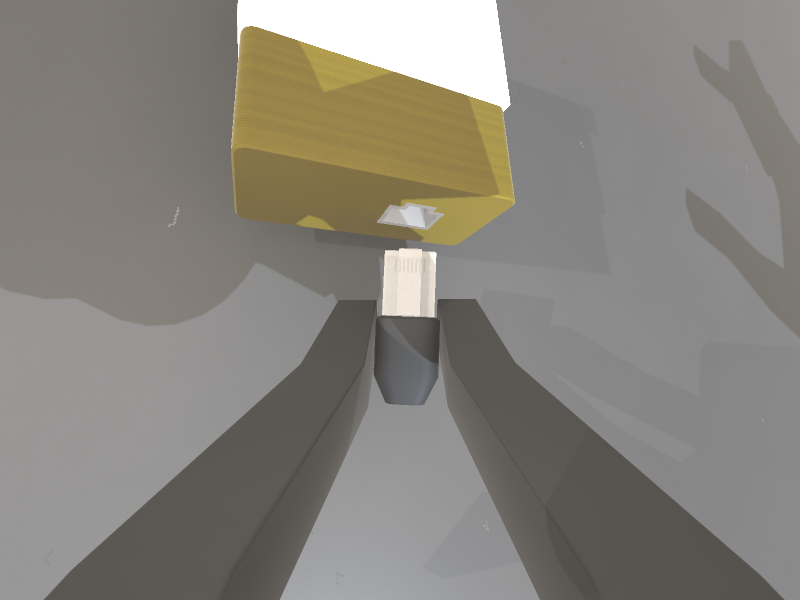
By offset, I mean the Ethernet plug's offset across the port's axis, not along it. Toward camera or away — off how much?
4.3 mm toward the camera.
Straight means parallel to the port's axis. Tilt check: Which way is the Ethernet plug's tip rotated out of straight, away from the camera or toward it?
The tip is rotated 8° toward the camera.
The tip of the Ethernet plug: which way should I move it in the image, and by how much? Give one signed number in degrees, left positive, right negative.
5°
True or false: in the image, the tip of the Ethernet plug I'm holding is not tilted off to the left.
True
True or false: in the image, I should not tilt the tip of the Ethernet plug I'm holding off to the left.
False
